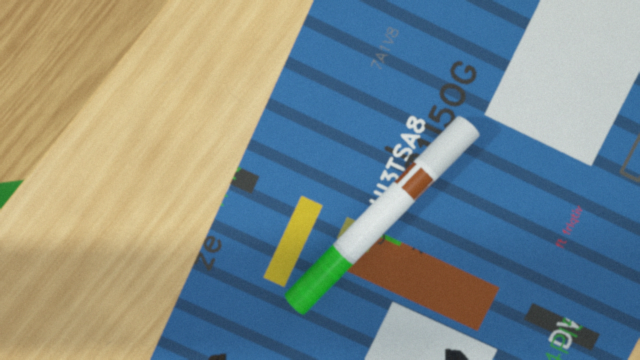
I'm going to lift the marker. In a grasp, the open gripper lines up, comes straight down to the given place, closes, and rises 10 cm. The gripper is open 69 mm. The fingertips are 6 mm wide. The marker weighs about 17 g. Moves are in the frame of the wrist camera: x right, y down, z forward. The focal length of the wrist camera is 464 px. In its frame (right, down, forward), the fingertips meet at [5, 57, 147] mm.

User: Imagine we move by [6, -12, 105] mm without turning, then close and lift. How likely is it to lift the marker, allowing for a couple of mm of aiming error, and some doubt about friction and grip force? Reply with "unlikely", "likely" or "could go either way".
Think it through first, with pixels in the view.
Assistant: Open fingertips: [276, 263] and [403, 260]
Their height above the table: 20 mm
Way in: clear.
Between the pads: nothing. They close 4 mm short of it.
Answer: unlikely
